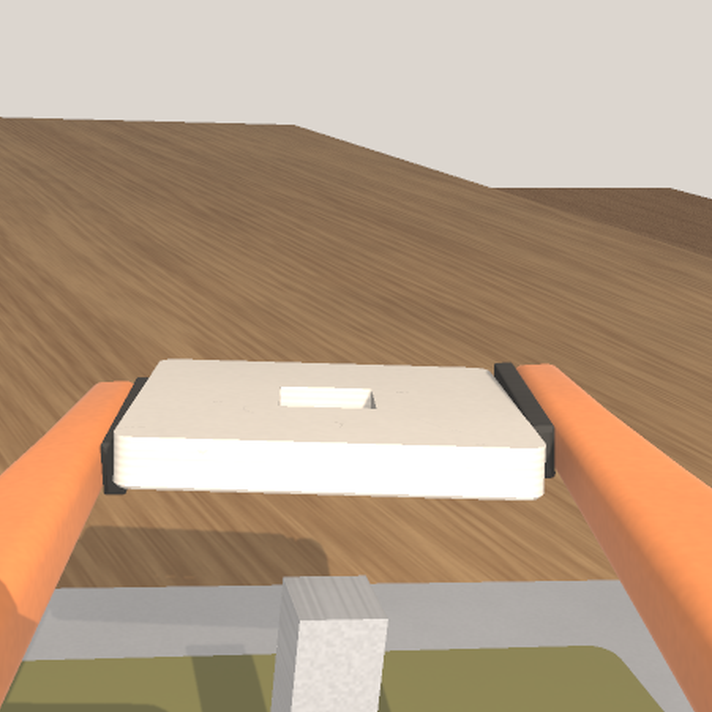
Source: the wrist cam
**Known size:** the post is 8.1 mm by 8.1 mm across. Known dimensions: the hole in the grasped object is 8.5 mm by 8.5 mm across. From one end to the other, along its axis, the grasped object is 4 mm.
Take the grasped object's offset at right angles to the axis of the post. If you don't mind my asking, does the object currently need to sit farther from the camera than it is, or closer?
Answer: closer
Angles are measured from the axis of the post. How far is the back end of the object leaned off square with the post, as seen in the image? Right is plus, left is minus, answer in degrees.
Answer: -4°
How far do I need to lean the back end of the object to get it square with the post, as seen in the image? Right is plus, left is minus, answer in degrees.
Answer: 4°
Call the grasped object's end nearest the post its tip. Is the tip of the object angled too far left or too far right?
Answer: Too far right
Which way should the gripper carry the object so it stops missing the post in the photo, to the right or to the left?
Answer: It should carry it to the right.
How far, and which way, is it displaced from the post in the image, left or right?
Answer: 2.2 mm left
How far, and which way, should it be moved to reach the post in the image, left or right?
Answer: 2.2 mm right
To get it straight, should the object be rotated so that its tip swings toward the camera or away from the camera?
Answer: Away from the camera
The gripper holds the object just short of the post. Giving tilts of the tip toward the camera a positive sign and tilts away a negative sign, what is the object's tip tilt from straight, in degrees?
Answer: +7°
